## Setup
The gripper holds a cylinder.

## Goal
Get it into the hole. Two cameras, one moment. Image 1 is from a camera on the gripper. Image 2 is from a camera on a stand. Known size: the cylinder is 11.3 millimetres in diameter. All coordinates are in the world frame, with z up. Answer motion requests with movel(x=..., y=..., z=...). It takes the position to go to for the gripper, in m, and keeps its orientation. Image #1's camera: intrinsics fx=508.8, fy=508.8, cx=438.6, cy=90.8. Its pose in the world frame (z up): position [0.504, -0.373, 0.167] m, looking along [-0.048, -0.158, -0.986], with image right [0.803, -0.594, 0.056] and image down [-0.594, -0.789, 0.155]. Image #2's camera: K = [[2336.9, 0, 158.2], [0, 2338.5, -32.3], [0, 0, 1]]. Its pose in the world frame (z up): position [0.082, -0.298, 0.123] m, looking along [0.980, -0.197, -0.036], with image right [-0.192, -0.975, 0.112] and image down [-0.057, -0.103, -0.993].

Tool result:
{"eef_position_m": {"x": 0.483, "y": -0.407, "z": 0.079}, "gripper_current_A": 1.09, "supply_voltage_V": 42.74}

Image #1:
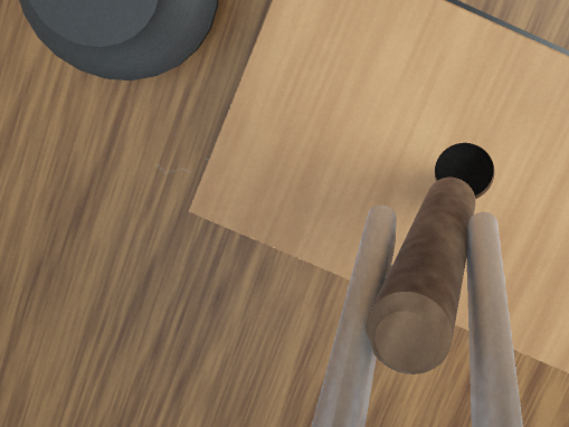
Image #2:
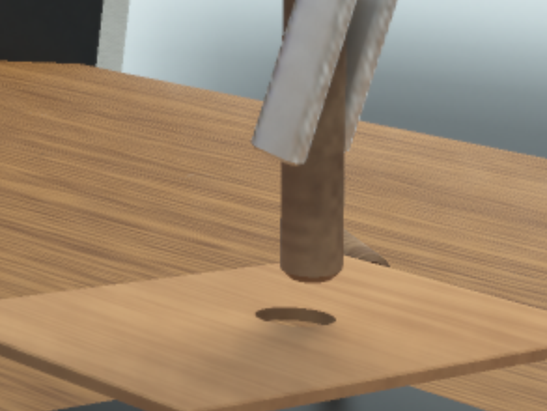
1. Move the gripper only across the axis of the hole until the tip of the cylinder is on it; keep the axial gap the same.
movel(x=0.488, y=-0.406, z=0.079)
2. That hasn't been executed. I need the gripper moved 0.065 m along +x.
movel(x=0.548, y=-0.407, z=0.079)
